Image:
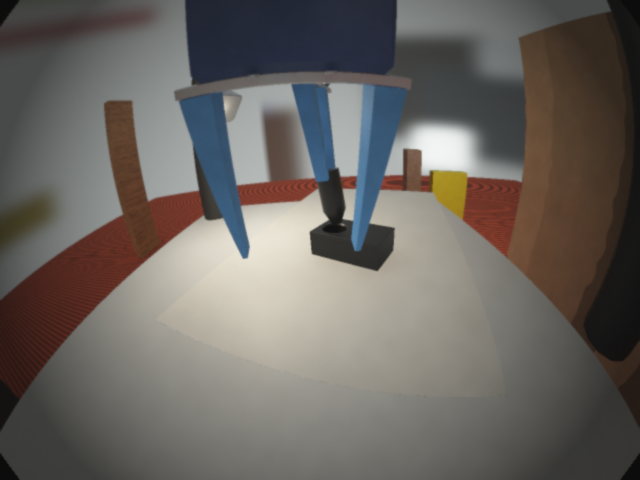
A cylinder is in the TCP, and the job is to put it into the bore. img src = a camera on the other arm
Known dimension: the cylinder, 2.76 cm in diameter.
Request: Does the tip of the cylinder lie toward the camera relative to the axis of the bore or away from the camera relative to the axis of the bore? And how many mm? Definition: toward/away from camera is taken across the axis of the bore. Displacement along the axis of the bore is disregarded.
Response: Can't tell exactly from this view: probably between 4.0 mm toward and 10.0 mm away. I'd look again from closer, or from another side.
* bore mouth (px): (334, 227)
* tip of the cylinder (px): (336, 222)
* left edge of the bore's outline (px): (323, 228)
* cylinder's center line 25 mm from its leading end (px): (333, 202)
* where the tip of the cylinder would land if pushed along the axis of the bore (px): (336, 226)
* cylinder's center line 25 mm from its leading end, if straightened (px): (335, 202)
